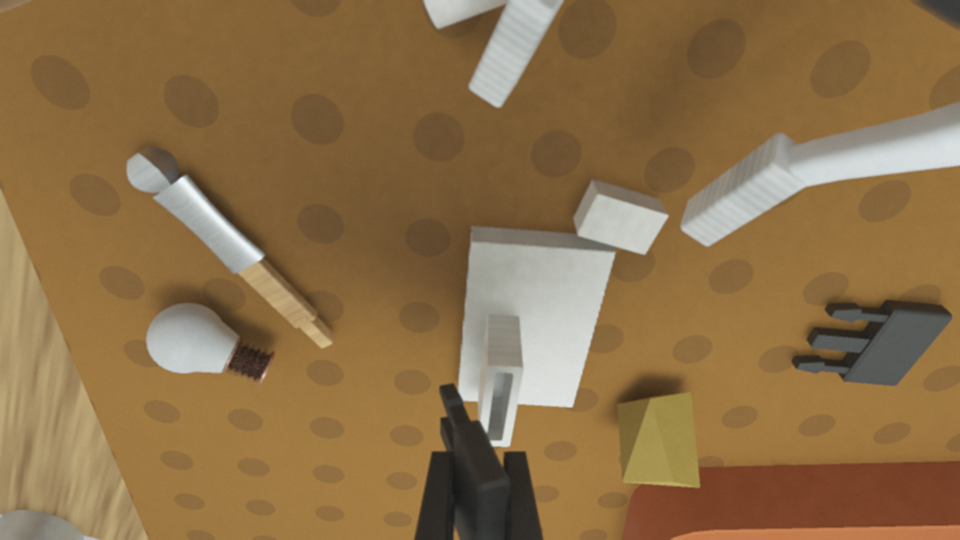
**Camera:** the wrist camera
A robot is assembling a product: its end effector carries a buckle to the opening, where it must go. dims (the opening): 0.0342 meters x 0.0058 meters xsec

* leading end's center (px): [447, 423]
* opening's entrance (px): [499, 408]
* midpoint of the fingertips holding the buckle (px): [478, 477]
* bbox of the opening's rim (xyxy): [485, 372, 514, 441]
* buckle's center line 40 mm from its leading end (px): [490, 534]
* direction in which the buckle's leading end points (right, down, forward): [-0.31, -0.42, 0.85]
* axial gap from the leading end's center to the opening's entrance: 12.3 mm
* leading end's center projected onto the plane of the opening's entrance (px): [449, 392]
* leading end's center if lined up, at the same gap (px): [500, 440]
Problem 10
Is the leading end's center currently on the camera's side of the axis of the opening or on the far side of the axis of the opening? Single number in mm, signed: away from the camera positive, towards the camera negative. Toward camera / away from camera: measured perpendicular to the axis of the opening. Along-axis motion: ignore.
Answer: -7.5
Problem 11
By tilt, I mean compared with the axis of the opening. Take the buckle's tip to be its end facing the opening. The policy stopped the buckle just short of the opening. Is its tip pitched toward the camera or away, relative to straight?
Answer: Its tip is pitched away from the camera.
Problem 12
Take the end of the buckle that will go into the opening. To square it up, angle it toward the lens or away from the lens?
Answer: Toward the lens
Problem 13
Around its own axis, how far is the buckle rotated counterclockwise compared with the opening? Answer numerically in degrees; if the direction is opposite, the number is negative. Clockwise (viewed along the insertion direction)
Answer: 2
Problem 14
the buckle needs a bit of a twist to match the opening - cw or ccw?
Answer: cw
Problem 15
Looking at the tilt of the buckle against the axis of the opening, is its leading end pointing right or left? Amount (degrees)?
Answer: left, 18°
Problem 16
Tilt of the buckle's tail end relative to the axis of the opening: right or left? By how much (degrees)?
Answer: right, 18°
